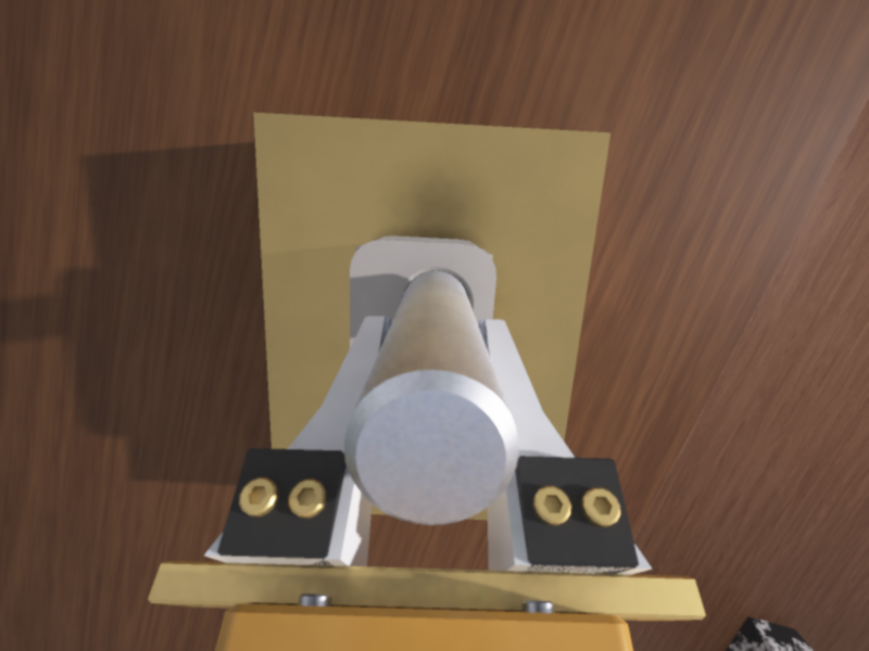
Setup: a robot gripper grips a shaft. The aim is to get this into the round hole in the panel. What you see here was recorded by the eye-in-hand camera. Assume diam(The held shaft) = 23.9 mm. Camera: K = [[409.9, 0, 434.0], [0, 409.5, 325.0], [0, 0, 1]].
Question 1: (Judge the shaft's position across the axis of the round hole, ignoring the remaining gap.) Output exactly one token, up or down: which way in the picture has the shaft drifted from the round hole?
up

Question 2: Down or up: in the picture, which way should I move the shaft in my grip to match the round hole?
down
